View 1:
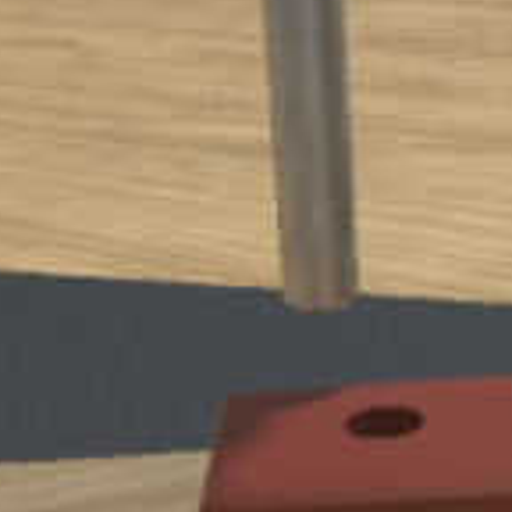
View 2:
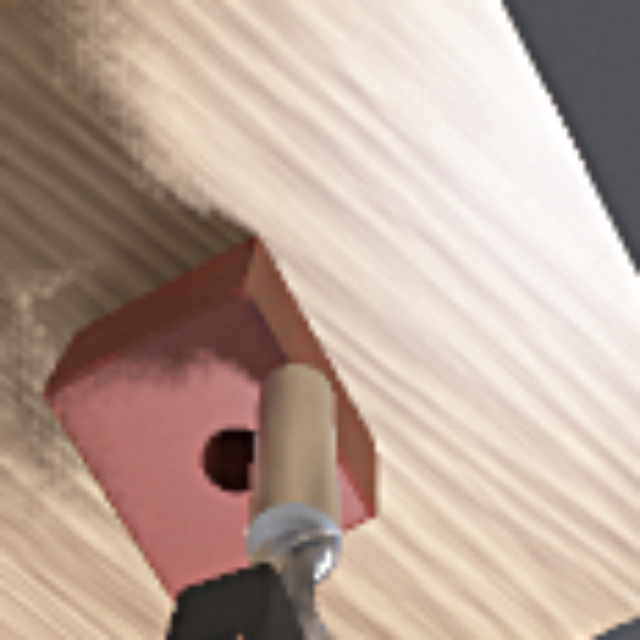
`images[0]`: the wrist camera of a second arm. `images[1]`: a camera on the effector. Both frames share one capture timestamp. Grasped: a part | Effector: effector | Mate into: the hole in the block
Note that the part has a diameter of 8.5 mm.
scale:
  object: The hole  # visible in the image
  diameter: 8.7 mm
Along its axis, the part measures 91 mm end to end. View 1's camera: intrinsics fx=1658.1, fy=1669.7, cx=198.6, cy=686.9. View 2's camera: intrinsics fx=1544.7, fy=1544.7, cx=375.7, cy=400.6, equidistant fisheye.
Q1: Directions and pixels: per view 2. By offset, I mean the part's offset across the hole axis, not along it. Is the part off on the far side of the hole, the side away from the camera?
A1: No

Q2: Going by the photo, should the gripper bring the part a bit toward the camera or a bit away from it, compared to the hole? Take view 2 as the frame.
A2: A bit away from the camera, 12.4 mm.

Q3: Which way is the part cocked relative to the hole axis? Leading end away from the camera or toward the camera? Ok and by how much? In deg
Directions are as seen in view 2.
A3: away, 1 degree

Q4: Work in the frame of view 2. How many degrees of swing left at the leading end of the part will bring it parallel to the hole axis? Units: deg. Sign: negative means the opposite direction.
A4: -2

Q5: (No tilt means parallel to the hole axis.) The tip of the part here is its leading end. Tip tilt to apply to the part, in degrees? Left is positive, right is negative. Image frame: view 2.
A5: -2°

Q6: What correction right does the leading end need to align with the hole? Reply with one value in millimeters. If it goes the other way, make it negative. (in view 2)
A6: -5.6

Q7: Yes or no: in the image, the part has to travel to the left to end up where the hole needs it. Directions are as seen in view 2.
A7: Yes
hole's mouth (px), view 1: [383, 422]
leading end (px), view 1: [321, 301]
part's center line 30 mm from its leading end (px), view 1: [304, 12]
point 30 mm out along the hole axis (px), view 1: [367, 136]
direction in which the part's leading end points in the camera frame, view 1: [0.10, 0.86, 0.51]
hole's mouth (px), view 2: [236, 460]
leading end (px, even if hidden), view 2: [295, 397]
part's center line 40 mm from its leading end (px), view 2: [293, 545]
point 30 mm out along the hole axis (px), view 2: [215, 567]
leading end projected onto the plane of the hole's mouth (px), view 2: [299, 371]
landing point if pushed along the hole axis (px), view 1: [327, 382]

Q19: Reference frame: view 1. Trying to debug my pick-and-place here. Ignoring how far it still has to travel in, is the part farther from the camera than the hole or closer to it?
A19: Farther

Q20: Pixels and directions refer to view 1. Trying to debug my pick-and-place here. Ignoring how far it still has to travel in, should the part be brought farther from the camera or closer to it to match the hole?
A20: Closer
